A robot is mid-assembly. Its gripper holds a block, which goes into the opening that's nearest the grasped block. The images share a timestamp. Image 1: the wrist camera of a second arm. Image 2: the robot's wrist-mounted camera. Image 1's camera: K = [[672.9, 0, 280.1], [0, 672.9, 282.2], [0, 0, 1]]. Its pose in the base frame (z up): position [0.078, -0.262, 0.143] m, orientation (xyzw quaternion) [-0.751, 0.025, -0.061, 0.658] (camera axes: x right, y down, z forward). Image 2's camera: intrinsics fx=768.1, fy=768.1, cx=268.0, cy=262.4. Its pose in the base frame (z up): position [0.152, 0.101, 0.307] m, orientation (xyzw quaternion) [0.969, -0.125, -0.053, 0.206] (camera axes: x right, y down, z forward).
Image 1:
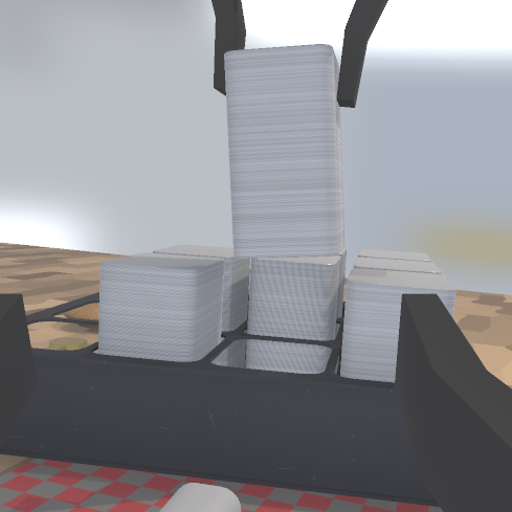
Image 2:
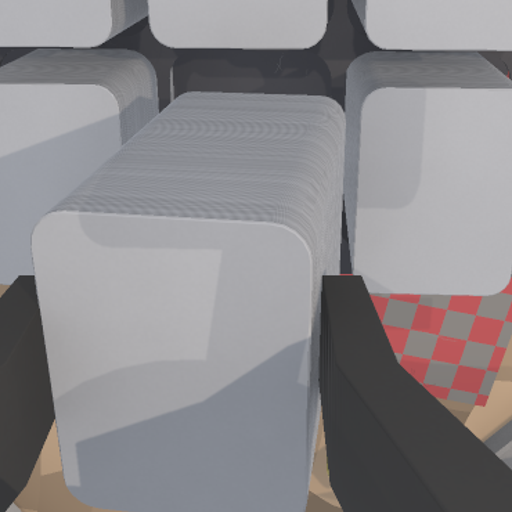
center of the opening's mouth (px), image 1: (275, 353)
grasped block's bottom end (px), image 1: (292, 251)
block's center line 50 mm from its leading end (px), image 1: (288, 139)
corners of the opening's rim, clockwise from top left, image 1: (205, 364), (237, 334), (334, 343), (323, 375)
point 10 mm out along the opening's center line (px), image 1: (276, 331)
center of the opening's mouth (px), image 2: (250, 153)
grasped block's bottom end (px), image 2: (257, 204)
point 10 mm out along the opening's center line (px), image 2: (248, 162)
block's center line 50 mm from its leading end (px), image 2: (217, 291)
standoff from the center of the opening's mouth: 47.2 mm
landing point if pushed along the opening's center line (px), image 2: (267, 153)
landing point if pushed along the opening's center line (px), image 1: (286, 354)
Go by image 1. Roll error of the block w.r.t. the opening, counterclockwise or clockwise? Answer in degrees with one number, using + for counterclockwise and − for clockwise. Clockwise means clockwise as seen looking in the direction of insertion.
0.0
